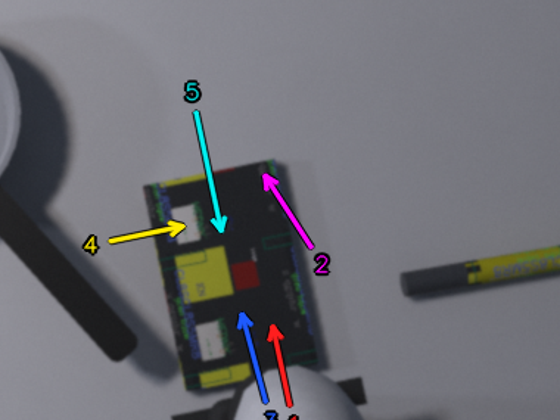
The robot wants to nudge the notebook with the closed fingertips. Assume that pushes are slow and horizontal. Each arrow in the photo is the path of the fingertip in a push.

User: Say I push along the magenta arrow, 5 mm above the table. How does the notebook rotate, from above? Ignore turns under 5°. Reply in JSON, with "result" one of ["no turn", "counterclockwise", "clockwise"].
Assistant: {"result": "counterclockwise"}
